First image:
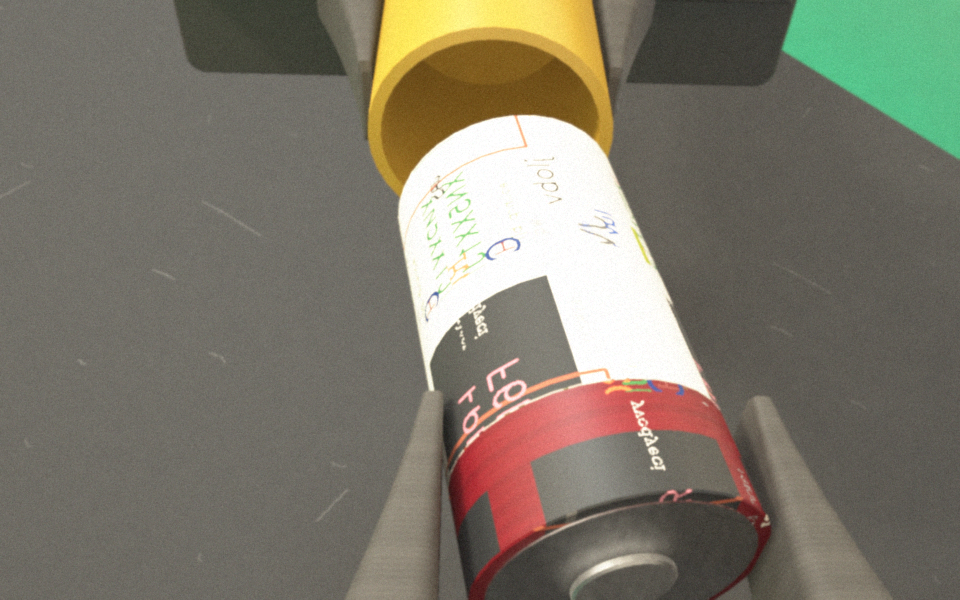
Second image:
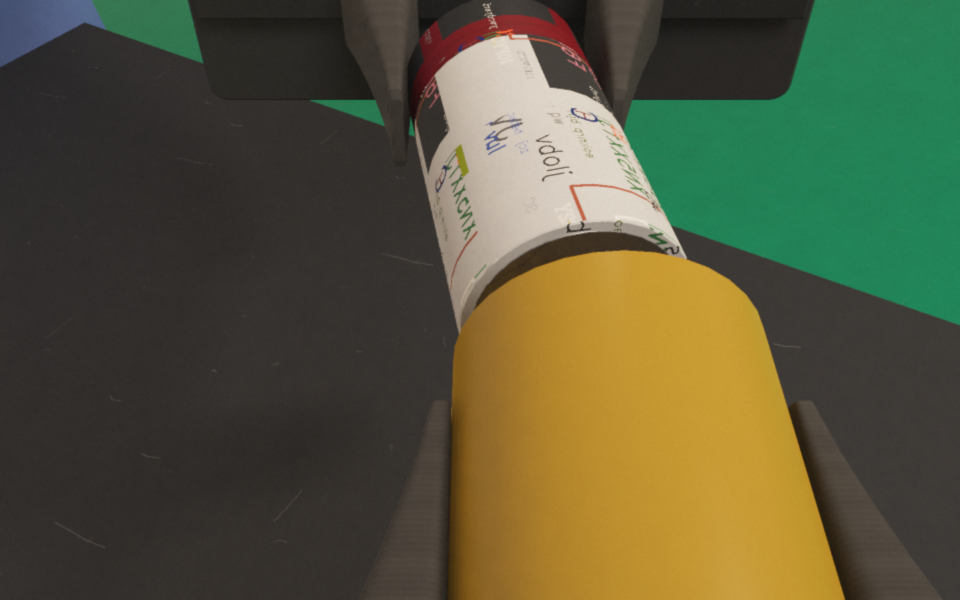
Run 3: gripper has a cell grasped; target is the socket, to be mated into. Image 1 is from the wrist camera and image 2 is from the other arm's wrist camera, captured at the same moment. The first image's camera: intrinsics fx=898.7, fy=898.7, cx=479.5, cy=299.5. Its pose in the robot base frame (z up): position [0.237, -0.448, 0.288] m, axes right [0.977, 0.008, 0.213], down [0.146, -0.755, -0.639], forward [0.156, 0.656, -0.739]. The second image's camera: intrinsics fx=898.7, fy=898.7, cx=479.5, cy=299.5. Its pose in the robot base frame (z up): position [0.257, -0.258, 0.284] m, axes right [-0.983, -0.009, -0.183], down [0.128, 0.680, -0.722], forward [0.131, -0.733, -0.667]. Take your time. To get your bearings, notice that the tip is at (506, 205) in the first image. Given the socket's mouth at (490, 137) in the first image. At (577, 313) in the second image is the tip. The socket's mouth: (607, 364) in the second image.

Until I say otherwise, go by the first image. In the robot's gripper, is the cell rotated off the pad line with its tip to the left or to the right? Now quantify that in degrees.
Left, 10 deg
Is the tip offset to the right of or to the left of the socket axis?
Right
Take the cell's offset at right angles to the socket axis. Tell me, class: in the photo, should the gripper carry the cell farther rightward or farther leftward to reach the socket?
It should carry it farther leftward.
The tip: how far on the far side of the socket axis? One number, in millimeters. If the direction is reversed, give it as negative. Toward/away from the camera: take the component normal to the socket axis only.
+3.8
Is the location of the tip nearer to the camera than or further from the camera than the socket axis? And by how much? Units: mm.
Further, 3.8 mm
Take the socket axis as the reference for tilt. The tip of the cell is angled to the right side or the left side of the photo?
It is angled to the left side.
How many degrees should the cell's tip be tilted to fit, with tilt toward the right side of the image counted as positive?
10°
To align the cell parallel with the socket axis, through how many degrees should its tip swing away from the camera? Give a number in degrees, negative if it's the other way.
+1
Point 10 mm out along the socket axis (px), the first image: (491, 177)
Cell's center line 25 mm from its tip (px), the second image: (537, 200)
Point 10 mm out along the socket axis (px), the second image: (599, 306)
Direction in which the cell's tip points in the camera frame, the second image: [0.18, 0.70, -0.69]
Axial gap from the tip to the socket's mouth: 12.1 mm
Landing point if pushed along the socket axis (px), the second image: (584, 382)
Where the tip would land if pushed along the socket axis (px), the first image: (505, 156)
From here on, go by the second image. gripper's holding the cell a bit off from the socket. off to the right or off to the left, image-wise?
to the left
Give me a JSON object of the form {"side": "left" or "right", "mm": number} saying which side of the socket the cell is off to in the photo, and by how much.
{"side": "left", "mm": 3.1}
